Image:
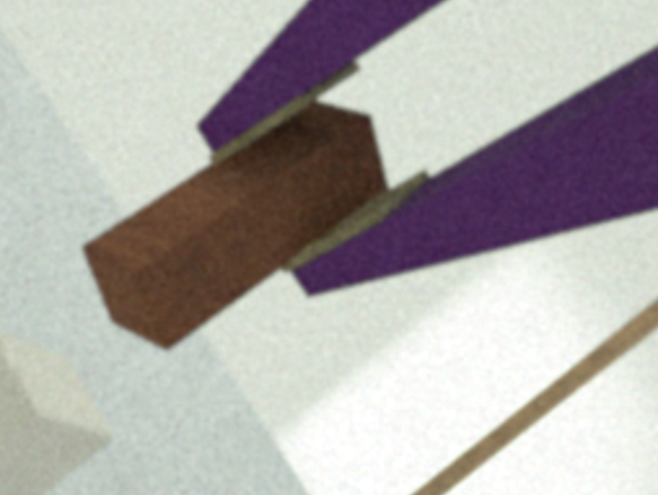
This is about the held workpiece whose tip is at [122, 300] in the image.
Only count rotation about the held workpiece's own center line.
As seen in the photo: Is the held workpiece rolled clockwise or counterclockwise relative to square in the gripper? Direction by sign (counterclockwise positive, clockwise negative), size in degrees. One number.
-30.7
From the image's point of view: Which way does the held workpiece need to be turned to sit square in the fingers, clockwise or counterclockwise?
Counterclockwise
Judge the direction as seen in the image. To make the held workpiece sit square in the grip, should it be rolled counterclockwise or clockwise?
Counterclockwise
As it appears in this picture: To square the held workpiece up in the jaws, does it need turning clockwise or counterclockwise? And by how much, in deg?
Counterclockwise, 30.7°
